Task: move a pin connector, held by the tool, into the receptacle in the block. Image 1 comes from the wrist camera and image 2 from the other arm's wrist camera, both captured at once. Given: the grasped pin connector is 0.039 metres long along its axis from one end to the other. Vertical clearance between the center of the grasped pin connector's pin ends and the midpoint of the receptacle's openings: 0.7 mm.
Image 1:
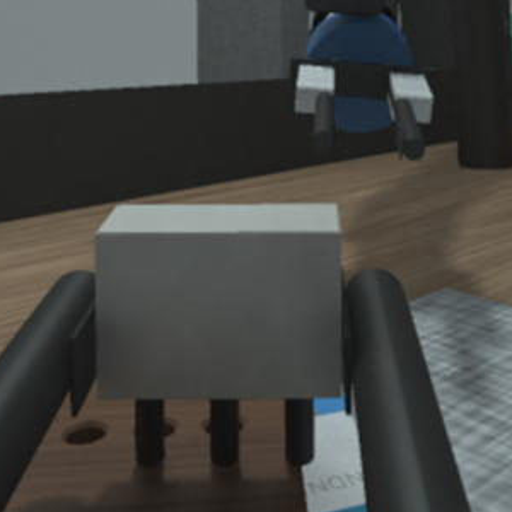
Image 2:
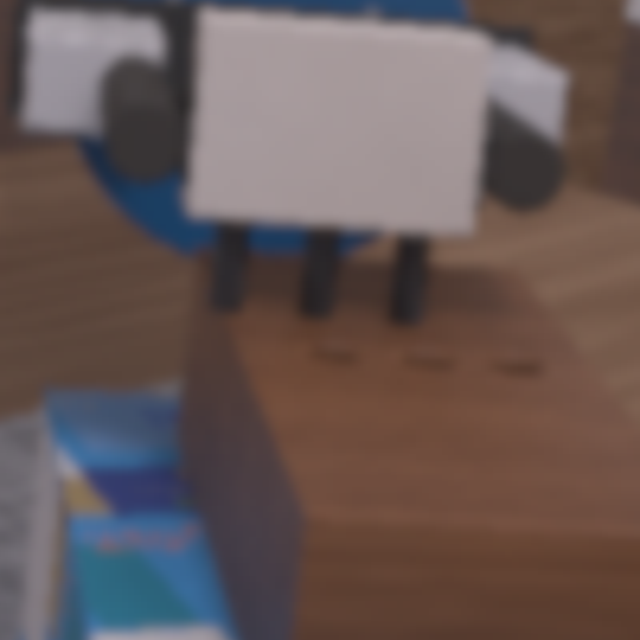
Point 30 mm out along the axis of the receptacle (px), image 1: (154, 252)
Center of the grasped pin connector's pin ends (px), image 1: (225, 456)
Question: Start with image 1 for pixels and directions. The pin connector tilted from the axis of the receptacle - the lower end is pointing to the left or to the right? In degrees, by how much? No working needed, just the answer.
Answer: 0°
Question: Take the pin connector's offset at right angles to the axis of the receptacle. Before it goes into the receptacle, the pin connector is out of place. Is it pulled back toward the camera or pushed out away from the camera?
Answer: Pulled back
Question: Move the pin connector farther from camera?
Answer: Yes
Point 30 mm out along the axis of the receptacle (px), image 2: (457, 133)
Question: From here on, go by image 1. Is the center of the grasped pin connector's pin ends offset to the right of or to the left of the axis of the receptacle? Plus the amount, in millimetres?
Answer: Right, 11.5 mm
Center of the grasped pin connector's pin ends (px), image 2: (315, 317)
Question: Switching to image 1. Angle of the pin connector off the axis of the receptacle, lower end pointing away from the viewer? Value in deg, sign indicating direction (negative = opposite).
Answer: 7
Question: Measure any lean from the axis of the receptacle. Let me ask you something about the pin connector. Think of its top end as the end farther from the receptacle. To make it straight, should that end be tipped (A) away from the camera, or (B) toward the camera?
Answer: A
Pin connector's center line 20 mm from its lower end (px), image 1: (223, 334)
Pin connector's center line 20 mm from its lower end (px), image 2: (329, 168)
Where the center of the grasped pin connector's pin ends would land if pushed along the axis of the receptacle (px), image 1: (225, 461)
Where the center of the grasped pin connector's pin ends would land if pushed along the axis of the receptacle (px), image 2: (315, 321)
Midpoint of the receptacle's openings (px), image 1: (155, 428)
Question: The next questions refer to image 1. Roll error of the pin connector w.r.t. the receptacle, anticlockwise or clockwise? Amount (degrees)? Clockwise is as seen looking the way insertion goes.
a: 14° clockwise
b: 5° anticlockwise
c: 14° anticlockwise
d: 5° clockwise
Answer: d
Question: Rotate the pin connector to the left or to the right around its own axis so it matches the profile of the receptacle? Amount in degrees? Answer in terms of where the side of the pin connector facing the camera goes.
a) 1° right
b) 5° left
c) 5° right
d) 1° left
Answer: c
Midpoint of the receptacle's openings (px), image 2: (425, 358)
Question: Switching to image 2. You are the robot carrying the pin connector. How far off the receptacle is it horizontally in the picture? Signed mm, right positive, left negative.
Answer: -14.9 mm
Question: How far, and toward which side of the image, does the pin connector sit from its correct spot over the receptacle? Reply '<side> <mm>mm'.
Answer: left 14.9mm
